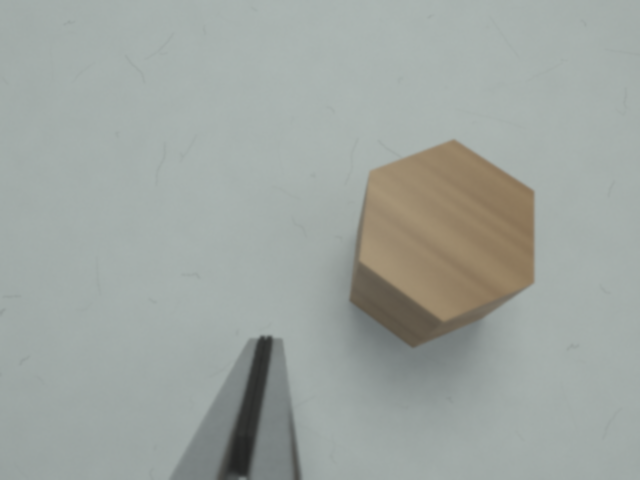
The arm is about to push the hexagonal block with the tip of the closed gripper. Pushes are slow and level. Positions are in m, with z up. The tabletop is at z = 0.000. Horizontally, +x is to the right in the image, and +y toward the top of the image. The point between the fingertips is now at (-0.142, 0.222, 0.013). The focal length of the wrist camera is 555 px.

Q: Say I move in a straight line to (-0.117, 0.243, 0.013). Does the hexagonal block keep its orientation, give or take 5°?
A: No

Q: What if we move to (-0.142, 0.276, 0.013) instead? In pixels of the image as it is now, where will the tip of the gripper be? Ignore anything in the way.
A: (273, 120)

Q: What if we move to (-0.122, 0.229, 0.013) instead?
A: (359, 317)
